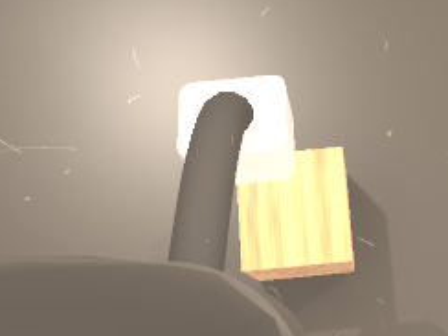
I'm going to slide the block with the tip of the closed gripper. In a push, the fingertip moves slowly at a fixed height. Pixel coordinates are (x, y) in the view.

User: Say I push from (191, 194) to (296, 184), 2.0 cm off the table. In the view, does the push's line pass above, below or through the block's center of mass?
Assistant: Above it

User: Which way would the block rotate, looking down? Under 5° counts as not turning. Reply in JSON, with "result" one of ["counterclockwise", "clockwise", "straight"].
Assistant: {"result": "clockwise"}
